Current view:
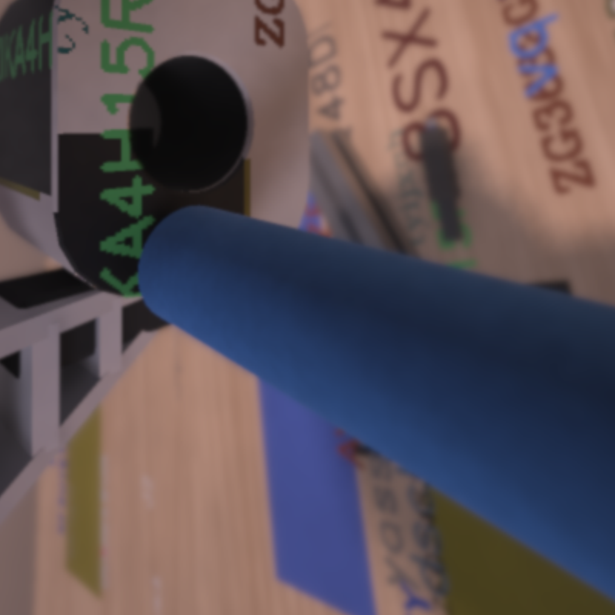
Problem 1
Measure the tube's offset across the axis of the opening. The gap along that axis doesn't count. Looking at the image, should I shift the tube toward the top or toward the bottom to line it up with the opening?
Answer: Shift it toward the top of the image.
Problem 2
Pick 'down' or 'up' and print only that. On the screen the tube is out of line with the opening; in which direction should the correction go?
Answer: up
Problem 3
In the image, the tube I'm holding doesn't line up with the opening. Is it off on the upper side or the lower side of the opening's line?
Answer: lower
